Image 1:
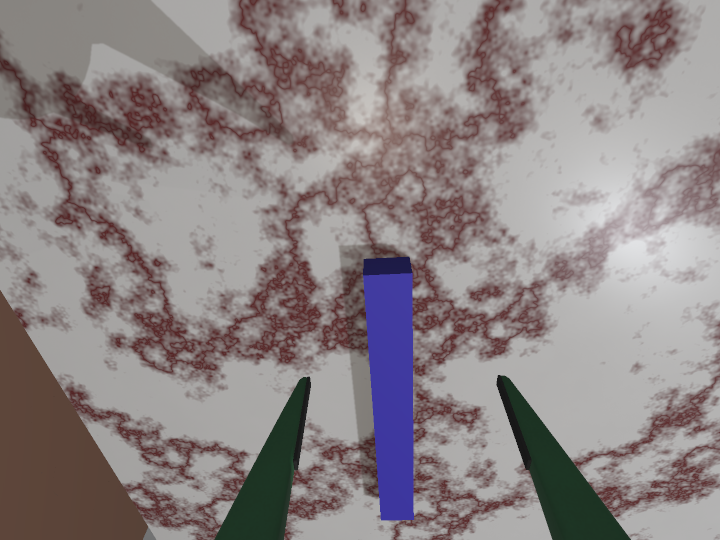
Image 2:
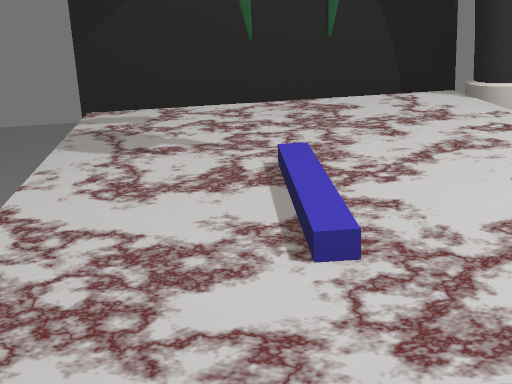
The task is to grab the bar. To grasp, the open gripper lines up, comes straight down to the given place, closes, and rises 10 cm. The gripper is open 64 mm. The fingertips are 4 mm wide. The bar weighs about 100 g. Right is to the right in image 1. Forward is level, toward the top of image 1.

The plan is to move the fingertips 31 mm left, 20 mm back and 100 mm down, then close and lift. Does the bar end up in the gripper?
No.
